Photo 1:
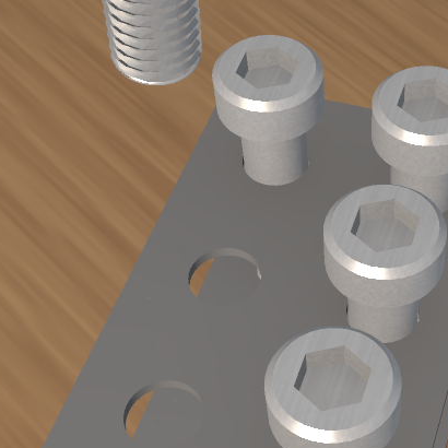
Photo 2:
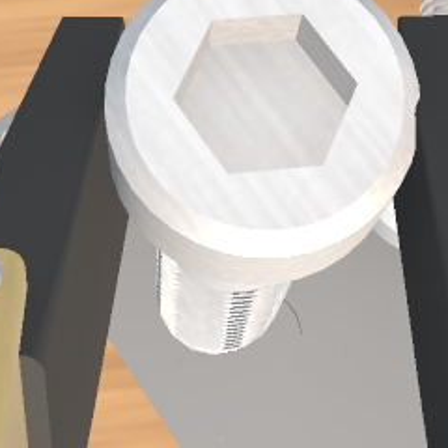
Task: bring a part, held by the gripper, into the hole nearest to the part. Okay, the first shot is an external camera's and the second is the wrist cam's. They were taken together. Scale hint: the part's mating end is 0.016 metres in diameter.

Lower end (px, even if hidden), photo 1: (157, 54)
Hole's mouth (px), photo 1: (224, 276)
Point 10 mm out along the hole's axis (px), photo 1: (220, 248)
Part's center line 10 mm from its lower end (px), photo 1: (152, 12)
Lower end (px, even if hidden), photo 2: (217, 291)
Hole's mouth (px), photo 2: (254, 336)
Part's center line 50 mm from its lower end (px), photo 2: (244, 181)
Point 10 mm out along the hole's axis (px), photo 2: (253, 327)
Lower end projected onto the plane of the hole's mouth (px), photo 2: (234, 361)
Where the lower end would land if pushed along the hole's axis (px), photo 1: (200, 275)
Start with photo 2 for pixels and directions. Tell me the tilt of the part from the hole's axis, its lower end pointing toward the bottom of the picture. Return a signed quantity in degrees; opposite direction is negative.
1.2
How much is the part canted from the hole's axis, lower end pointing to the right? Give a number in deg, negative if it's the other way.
-5.4
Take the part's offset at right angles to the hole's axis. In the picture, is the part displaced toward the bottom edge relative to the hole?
Yes
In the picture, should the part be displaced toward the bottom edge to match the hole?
No
